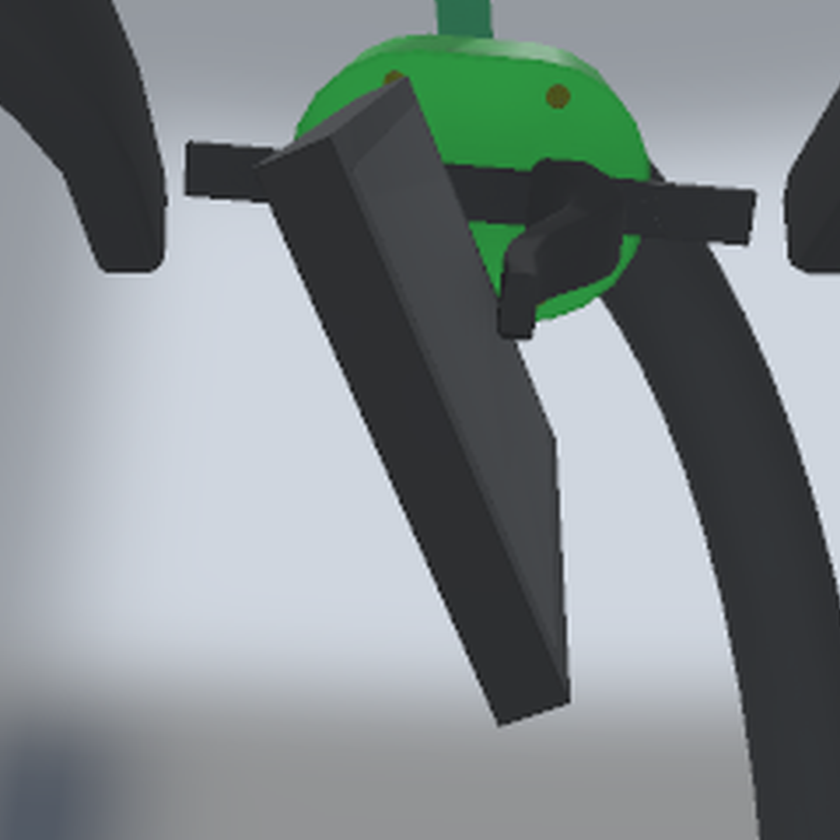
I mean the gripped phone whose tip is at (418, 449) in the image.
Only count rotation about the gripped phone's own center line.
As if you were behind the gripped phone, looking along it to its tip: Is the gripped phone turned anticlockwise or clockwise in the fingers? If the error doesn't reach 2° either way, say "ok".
clockwise
